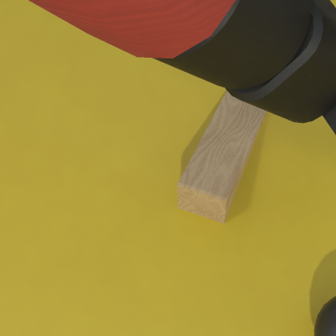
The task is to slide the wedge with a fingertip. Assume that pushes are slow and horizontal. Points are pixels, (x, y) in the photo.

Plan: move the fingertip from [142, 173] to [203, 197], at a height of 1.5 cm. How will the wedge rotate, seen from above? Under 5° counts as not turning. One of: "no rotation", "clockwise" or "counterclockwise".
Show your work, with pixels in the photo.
In the photo, it goes mostly right.
The center of mass is at [219, 162].
The push's line passes below the center of mass.
Pushing right, below the center of mass, turns it counterclockwise.
Answer: counterclockwise
